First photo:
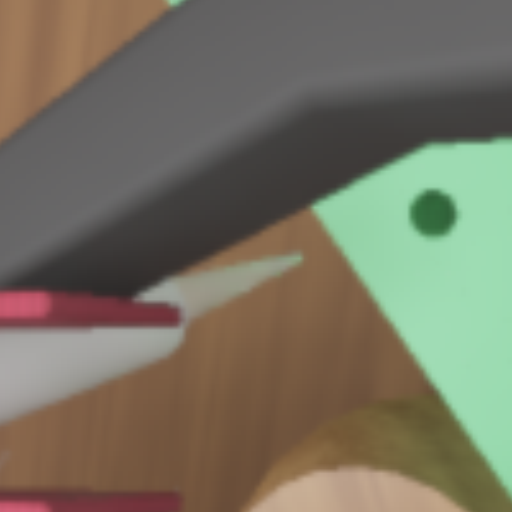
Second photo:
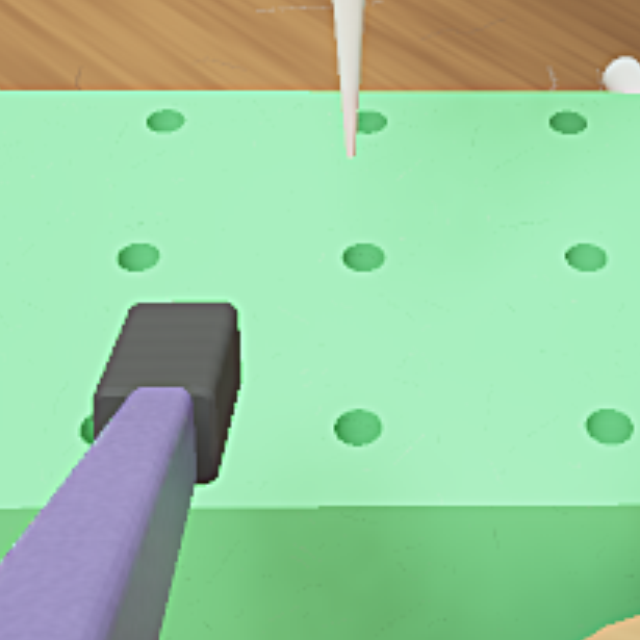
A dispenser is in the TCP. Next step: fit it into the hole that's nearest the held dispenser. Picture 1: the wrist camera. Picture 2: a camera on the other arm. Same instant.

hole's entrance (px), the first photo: (433,213)
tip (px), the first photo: (298,257)
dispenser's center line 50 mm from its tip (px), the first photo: (82,334)
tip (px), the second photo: (350,154)
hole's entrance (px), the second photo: (358,427)
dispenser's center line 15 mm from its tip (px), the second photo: (349,46)
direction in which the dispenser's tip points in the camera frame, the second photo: [-0.03, 0.84, 0.55]
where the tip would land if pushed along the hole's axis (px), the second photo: (354,427)
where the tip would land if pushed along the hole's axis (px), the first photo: (430,210)
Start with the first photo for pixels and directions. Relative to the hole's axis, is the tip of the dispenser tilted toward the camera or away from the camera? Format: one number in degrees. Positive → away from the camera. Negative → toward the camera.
0
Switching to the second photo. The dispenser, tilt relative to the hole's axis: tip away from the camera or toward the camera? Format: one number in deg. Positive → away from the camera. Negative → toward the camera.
0
